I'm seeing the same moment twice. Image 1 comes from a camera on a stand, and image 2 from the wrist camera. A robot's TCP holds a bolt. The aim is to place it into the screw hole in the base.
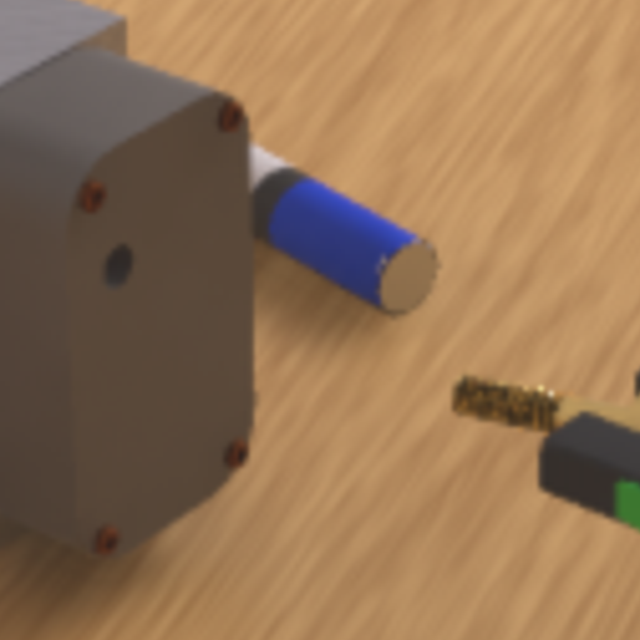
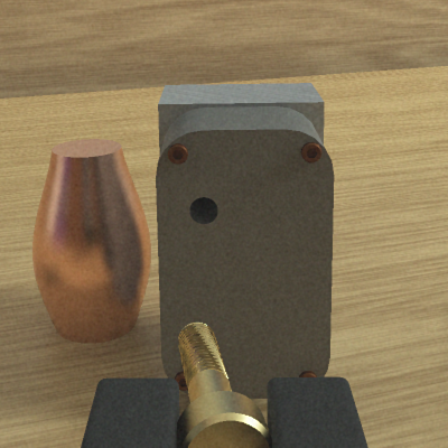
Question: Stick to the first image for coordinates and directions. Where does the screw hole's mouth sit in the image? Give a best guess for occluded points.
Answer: (118, 266)
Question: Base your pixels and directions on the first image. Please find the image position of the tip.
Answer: (460, 394)
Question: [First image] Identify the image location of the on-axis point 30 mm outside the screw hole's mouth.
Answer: (277, 329)
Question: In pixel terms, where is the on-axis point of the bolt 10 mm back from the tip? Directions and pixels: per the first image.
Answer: (525, 407)
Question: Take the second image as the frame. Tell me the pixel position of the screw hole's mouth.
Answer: (203, 210)
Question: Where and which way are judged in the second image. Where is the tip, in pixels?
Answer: (196, 339)
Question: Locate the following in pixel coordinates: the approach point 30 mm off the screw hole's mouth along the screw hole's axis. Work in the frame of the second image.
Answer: (201, 262)
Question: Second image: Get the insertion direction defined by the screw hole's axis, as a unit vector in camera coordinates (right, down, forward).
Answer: [0.02, -0.22, 0.98]
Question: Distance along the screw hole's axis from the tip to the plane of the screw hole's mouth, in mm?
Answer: 62.1 mm
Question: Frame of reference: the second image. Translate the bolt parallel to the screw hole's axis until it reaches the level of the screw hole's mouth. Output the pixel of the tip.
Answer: (203, 205)
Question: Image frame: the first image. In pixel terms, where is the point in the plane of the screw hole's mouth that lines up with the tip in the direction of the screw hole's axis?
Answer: (117, 259)
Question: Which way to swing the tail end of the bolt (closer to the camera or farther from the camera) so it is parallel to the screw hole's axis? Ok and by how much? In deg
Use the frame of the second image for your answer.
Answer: 5° farther
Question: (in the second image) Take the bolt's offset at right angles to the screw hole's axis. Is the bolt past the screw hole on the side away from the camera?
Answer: No
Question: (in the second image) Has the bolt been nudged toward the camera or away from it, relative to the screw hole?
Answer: Toward it
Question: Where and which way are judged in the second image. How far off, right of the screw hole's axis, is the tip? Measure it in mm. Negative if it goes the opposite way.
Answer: -0.2
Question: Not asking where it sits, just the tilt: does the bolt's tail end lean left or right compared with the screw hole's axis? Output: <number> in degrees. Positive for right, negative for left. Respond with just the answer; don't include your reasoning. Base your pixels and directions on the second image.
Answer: 8
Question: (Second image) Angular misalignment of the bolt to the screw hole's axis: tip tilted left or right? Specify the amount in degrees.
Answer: 8° left
